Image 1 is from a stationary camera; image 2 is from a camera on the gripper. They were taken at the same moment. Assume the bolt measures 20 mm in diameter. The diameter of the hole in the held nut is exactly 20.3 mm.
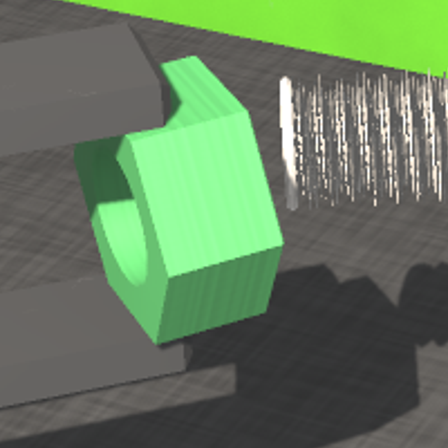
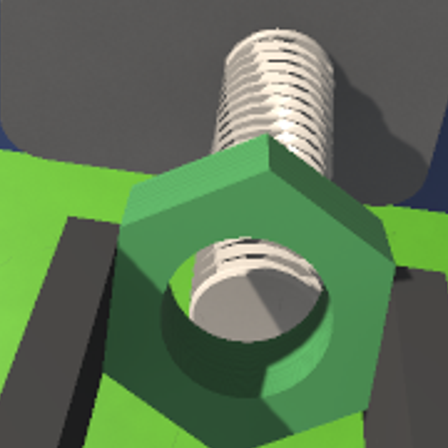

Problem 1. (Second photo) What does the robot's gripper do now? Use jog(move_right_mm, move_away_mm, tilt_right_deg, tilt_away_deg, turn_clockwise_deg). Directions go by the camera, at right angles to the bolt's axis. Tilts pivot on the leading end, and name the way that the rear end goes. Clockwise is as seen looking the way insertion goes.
jog(2.0, 16.5, -2, 23, 0)

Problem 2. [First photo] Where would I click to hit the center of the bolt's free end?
[283, 144]

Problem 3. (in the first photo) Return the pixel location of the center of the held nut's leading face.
[232, 184]

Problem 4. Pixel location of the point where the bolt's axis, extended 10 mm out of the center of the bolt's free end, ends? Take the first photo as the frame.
[215, 147]

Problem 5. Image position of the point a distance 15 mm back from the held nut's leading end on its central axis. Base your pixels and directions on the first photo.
[132, 212]

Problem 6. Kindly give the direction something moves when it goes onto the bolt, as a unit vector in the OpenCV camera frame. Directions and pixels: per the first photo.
[1.00, -0.05, 0.01]

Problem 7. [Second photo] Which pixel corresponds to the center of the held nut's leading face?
[246, 269]

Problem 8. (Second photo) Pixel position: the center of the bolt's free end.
[256, 320]

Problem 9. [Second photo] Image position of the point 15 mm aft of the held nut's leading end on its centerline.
[246, 313]

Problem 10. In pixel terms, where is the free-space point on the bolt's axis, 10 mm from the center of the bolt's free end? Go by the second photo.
[251, 373]

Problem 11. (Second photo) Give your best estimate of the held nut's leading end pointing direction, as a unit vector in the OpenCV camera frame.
[0.05, -0.31, 0.95]

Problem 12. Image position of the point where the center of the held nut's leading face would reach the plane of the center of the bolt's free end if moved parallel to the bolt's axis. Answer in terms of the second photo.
[250, 232]

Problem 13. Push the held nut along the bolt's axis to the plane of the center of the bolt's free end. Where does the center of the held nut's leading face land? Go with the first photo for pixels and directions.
[283, 181]

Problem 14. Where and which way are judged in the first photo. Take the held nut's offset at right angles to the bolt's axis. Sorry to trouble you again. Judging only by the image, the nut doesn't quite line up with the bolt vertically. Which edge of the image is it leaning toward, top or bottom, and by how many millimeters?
Bottom, 5 mm

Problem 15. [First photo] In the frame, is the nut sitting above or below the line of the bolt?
Below

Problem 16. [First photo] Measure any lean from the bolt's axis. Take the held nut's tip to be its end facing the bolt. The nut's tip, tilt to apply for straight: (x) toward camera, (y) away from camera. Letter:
x

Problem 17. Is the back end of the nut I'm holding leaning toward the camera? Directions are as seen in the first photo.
Yes.
